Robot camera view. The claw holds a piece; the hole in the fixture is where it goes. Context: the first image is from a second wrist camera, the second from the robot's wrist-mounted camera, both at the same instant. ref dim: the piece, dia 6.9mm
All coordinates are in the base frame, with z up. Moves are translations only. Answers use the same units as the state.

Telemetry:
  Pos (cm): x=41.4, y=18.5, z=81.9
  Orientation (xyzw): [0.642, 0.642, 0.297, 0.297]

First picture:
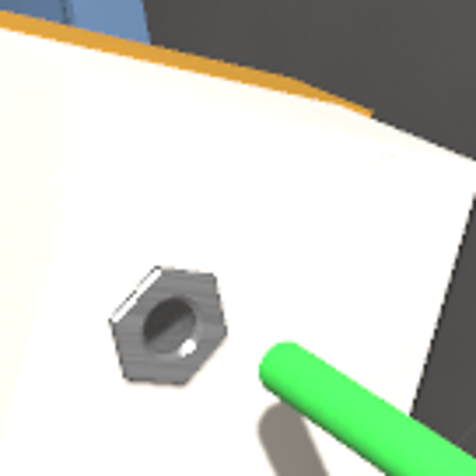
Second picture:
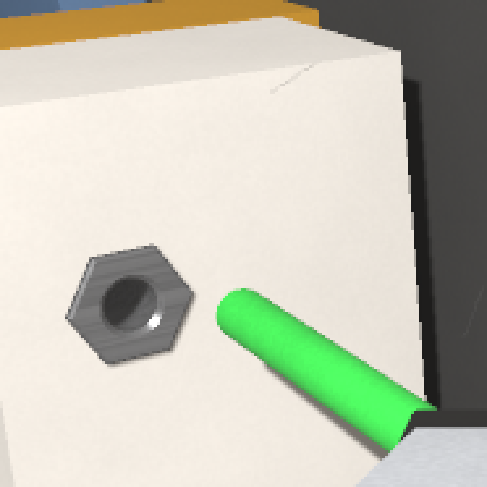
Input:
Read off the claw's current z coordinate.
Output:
81.9 cm
